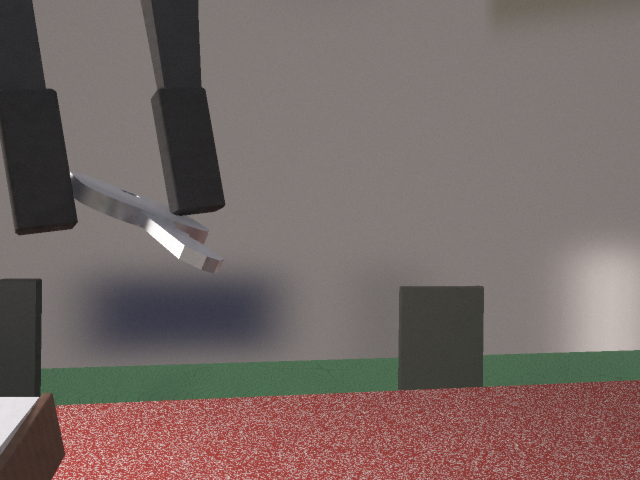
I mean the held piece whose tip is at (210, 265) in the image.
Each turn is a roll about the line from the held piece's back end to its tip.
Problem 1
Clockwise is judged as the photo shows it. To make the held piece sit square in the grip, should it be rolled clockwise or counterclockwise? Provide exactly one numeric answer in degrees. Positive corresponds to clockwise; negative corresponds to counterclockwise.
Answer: -26.8
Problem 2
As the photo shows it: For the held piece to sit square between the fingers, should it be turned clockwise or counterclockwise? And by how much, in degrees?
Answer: 26.8° counterclockwise
